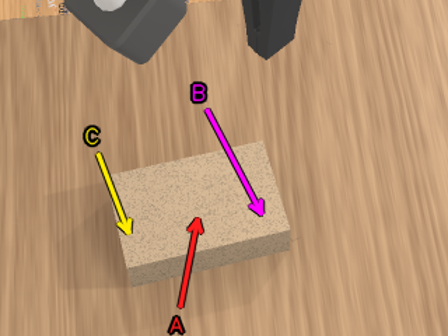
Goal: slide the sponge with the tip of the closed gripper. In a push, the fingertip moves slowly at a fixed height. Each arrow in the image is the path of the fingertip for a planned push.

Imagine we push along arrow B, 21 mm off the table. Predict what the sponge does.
It slides, and turns clockwise by about 45° (seen from above).

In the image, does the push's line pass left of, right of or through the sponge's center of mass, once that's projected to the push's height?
Right of it

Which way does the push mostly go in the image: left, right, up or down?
down

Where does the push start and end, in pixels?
From [207, 110] to [261, 213]
